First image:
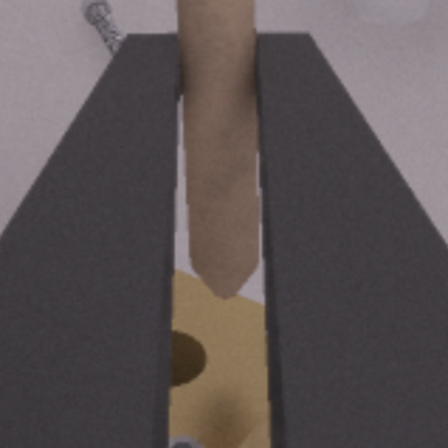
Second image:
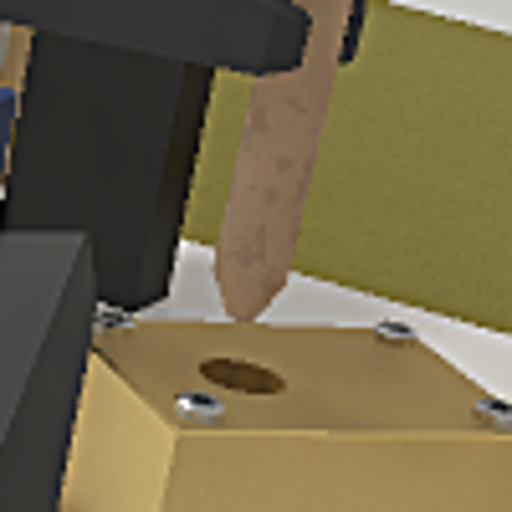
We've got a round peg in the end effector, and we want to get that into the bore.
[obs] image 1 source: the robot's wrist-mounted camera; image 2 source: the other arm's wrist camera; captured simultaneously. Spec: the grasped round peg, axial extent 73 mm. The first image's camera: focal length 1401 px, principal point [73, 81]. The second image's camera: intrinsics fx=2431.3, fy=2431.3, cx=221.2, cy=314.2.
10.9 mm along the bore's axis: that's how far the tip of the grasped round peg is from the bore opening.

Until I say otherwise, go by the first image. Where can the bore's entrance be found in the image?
[165, 358]
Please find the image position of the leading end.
[225, 291]
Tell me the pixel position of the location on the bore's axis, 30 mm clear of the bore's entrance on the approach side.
[160, 195]
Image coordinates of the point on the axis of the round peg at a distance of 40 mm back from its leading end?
[217, 55]
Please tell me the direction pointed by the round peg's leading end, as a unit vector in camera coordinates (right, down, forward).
[0.08, 0.84, 0.54]
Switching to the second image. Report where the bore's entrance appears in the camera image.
[241, 376]
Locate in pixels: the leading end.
[240, 319]
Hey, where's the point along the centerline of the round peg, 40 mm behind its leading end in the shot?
[307, 21]
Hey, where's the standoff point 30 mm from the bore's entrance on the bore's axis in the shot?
[288, 166]
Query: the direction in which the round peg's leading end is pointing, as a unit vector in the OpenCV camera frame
[-0.21, 0.94, 0.28]
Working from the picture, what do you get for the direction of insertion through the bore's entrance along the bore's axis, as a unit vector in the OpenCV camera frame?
[-0.20, 0.93, 0.31]
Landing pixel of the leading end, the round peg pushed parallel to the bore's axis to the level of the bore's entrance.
[222, 395]
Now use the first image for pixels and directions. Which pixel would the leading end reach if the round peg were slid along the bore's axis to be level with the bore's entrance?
[225, 347]
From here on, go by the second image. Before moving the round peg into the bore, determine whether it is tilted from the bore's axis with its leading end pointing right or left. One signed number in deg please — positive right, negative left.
0
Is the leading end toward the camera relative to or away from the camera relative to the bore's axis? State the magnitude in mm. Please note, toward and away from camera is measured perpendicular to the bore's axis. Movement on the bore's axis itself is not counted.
toward, 9.0 mm
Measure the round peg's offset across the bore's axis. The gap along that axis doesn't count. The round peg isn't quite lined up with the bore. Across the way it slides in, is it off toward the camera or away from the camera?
toward
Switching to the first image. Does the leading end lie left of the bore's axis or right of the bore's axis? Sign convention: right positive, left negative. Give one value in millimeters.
8.9
